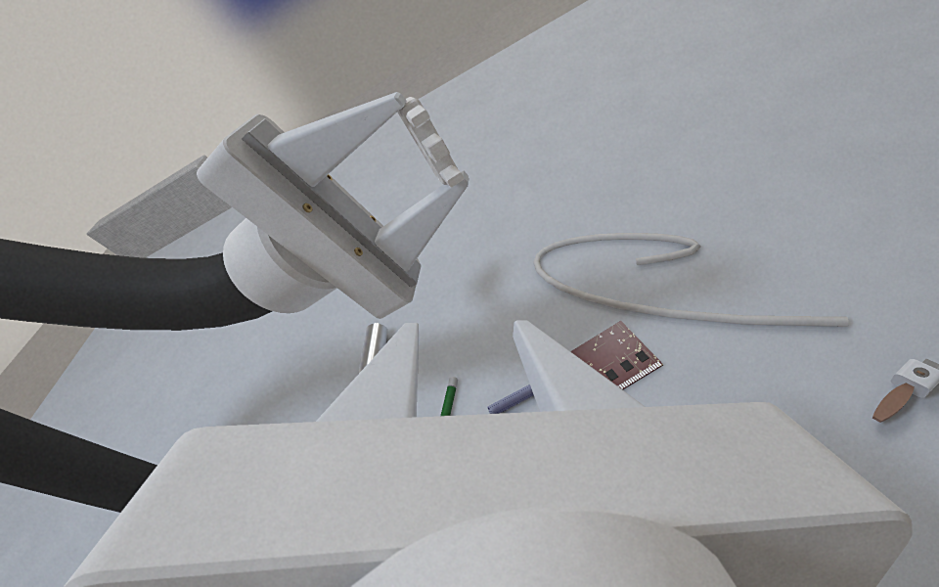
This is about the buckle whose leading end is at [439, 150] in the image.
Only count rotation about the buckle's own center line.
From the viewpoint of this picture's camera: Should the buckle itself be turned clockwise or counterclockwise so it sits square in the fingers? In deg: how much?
counterclockwise, 10°

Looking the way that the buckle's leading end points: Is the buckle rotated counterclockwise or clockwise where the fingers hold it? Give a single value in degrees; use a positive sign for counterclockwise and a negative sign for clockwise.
+10

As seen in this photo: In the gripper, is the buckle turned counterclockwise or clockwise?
clockwise

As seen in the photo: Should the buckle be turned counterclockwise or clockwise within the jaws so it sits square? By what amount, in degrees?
counterclockwise, 10°
